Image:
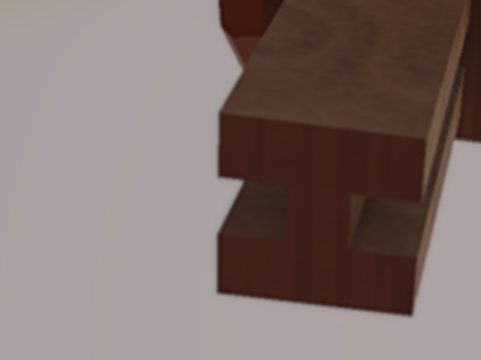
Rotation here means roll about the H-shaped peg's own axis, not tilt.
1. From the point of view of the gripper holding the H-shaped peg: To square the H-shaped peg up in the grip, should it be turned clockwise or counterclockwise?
clockwise

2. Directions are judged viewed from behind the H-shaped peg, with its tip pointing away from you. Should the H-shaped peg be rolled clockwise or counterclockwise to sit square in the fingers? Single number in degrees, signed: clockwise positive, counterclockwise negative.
10
